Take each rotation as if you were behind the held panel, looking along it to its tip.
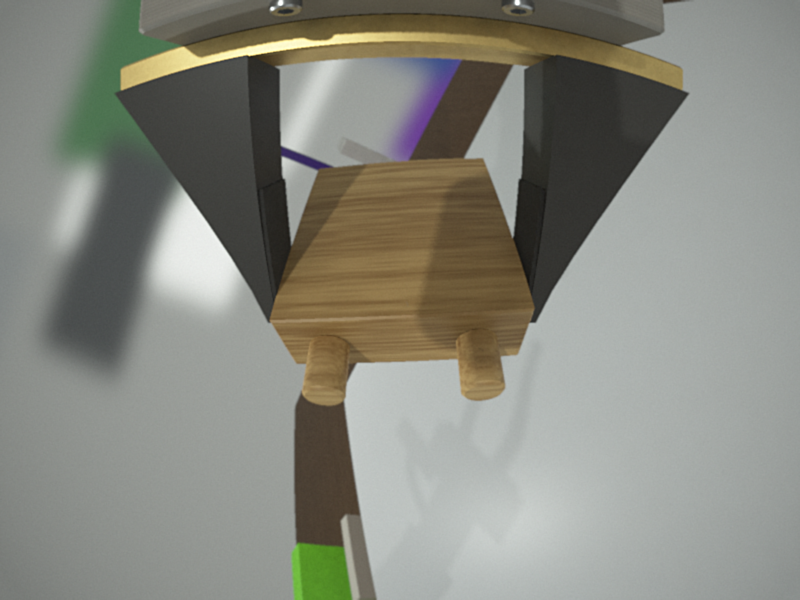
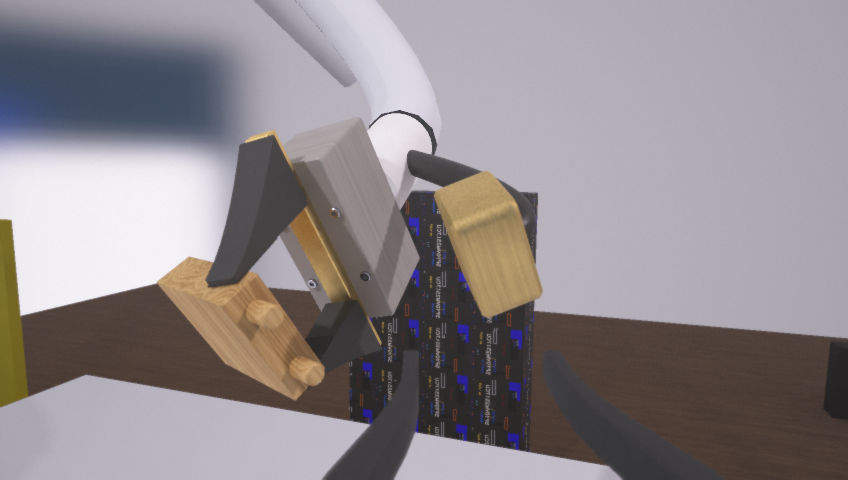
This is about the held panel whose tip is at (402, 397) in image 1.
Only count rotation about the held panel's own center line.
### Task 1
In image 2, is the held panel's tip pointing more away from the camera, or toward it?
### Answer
Toward
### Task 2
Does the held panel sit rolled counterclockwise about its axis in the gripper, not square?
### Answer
No
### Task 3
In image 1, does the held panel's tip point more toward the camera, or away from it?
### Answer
Toward
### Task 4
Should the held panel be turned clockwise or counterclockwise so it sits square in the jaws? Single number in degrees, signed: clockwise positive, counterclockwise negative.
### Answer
-4
